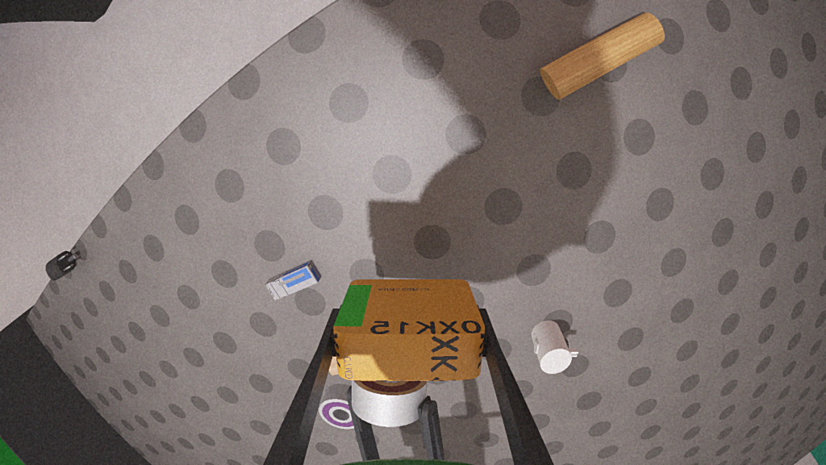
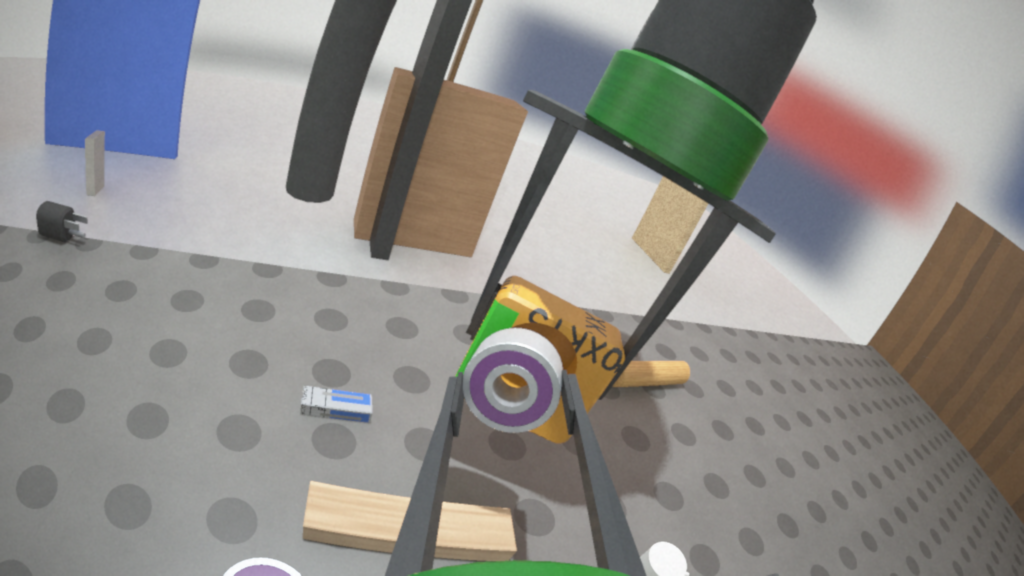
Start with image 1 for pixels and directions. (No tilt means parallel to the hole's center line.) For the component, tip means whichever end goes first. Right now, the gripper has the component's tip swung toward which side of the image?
Right
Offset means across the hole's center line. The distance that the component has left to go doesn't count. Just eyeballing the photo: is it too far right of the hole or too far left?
It's too far left.
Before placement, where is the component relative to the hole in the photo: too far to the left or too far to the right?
It's too far to the left.
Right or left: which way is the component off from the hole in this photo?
It's off to the left.
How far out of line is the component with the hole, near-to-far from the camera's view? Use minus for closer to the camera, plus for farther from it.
+1.0 mm
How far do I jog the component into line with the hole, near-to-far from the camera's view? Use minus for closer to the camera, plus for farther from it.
-1.0 mm
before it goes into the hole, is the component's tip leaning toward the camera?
no
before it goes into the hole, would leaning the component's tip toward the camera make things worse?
no
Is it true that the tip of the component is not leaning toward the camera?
Yes
